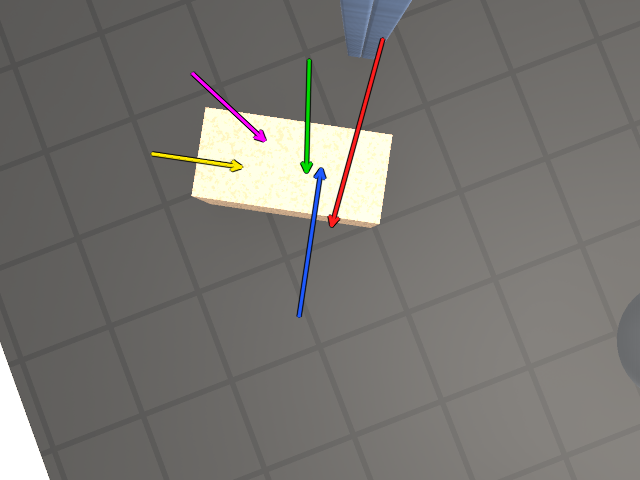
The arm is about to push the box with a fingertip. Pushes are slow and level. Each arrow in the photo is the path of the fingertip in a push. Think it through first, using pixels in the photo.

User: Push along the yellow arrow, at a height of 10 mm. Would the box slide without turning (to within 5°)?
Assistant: Center of mass: [294, 172]
Path: [152, 153] to [240, 166]
The line of the push goes through the center of mass.
That leaves almost no lever to turn it.
Answer: Yes
